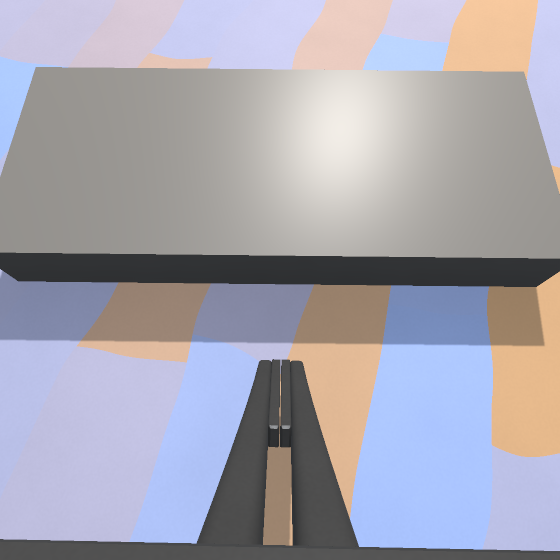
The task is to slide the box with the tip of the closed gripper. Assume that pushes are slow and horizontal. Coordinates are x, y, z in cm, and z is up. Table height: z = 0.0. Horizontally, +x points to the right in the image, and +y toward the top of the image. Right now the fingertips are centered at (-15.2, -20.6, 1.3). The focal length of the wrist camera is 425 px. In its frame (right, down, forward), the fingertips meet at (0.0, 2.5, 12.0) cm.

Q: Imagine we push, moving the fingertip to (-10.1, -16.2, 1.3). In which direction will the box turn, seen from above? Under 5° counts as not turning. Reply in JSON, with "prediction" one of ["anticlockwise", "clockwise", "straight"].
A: {"prediction": "anticlockwise"}

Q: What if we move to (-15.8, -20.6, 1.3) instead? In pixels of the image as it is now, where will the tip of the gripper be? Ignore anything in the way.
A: (259, 367)

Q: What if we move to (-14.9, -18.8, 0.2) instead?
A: (289, 315)
